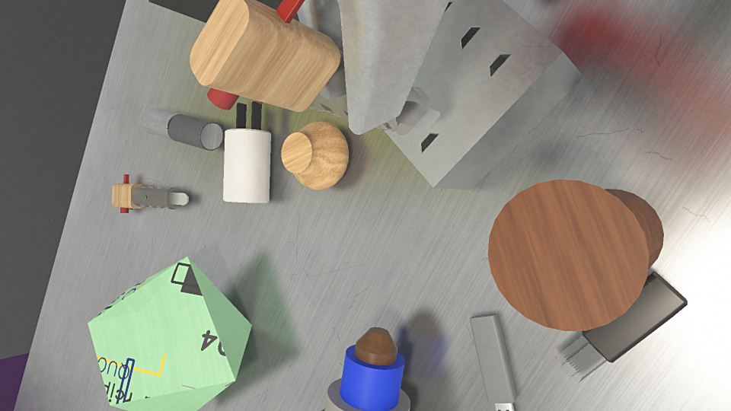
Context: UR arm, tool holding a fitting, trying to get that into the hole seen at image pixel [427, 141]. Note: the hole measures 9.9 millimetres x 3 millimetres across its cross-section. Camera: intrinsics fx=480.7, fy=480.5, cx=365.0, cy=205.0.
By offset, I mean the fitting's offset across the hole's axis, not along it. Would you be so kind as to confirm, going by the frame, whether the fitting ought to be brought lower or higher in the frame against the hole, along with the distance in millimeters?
Lower, 7.4 mm
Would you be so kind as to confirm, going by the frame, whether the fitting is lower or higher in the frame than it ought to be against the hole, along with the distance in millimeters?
Higher, 7.4 mm
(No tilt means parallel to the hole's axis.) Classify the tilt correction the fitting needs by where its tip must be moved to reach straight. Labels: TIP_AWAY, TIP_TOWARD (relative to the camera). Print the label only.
TIP_AWAY
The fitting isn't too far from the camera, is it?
No, it isn't.
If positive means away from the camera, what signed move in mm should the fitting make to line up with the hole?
+12.2 mm
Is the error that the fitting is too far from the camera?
No
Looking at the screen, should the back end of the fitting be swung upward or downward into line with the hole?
downward
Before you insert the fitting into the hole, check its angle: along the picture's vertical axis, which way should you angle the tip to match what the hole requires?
Up
